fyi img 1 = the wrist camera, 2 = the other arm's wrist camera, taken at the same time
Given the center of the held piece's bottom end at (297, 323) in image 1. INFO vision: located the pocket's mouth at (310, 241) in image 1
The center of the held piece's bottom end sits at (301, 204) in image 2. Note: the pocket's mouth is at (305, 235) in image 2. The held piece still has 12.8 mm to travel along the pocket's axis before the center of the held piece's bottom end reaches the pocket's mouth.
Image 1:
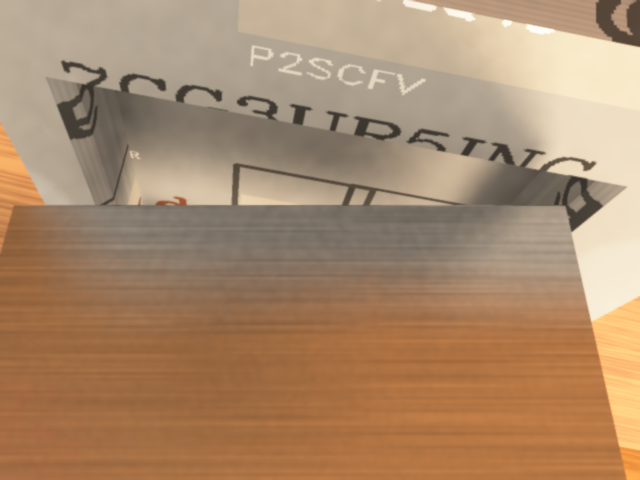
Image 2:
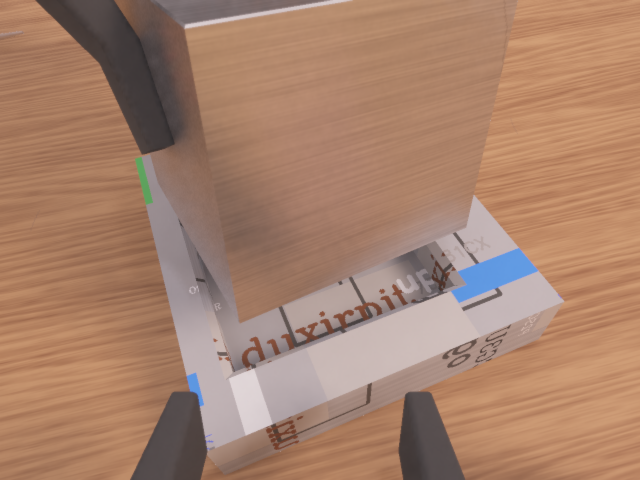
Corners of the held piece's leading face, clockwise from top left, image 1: (14, 203), (564, 203), (467, 395), (135, 395)
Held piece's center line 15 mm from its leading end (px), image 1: (295, 426)
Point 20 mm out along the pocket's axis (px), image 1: (290, 373)
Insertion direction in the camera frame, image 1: [0.13, -0.91, 0.38]
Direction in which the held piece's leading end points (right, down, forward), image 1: [0.00, -0.85, 0.53]
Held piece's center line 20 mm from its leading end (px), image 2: (297, 135)
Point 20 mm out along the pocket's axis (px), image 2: (299, 185)
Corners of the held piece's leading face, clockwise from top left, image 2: (158, 183), (338, 132), (466, 228), (239, 324)
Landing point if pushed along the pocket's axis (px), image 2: (304, 235)
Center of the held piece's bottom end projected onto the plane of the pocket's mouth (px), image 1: (309, 240)
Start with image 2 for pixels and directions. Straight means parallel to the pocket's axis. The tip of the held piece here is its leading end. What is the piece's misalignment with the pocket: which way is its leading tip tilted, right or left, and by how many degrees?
Left, 3.2 degrees
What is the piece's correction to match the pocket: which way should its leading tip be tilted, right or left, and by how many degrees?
Right, 3.2 degrees
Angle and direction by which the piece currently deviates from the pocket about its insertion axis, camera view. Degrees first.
8.3° counterclockwise
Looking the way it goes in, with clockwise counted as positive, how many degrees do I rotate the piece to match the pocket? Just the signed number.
+8.3
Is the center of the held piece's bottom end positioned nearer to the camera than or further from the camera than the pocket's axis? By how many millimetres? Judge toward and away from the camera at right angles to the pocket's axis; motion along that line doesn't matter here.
Further, 0.1 mm
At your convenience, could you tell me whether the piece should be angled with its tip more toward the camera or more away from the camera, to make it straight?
Away
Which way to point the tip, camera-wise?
Away from the camera.
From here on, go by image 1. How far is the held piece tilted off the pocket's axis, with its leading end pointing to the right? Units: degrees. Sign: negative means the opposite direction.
-6.9
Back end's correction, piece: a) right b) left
b
